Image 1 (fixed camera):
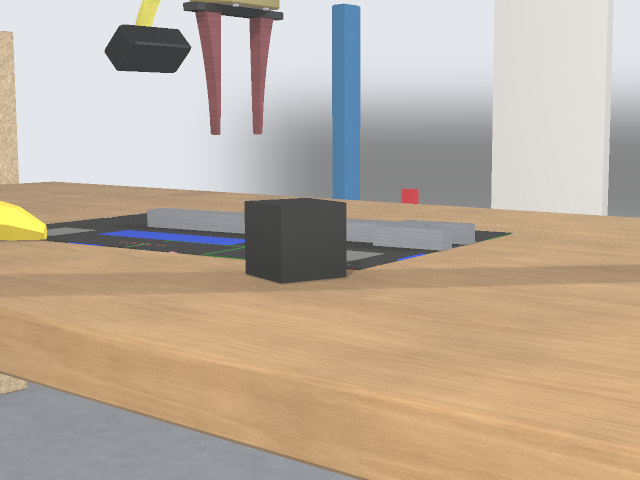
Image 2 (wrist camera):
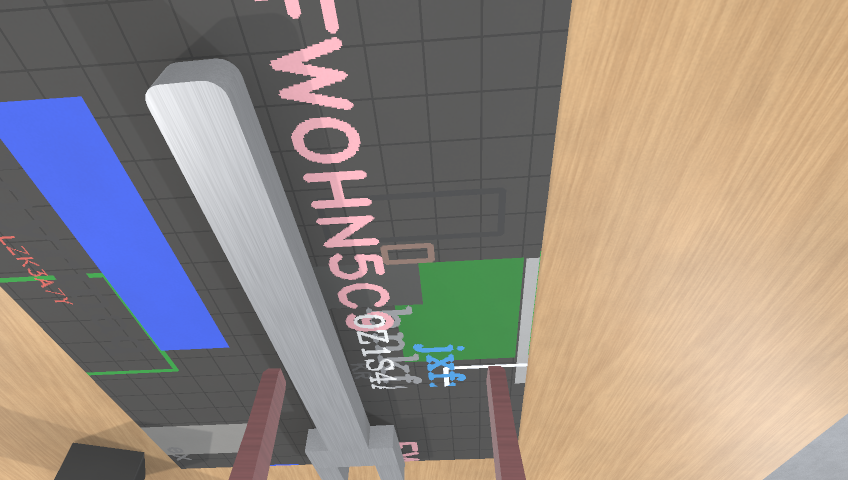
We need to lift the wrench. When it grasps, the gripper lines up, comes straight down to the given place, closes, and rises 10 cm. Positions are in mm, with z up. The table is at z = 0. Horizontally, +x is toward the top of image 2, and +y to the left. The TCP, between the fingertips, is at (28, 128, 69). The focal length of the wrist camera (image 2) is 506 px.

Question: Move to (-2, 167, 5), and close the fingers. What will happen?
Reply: It swings in the fingers, since they grip too far from its center of mass.
